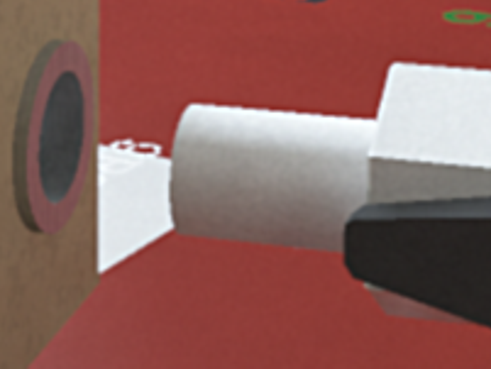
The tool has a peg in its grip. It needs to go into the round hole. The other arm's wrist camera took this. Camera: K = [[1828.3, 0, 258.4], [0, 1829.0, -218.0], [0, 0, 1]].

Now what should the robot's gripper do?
Shift the peg 2 mm up in the image and 1 mm closer to the camera. Then guide it straight in.
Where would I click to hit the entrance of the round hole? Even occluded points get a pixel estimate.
(62, 136)
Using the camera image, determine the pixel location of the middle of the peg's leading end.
(187, 169)
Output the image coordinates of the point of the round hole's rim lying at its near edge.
(39, 133)
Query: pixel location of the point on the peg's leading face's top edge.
(194, 104)
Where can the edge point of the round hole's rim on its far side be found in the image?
(83, 138)
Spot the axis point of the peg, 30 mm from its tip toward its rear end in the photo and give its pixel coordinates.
(441, 195)
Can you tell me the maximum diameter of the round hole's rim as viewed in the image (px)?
134 px
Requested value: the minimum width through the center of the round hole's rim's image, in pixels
44 px
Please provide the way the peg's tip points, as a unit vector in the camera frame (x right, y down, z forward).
[-0.97, -0.04, 0.25]
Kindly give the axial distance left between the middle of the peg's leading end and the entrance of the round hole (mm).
16 mm
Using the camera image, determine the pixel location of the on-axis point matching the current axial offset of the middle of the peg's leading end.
(188, 148)
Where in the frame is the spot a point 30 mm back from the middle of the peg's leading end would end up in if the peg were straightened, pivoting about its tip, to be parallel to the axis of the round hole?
(441, 195)
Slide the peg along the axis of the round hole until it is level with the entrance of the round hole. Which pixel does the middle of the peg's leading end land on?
(61, 156)
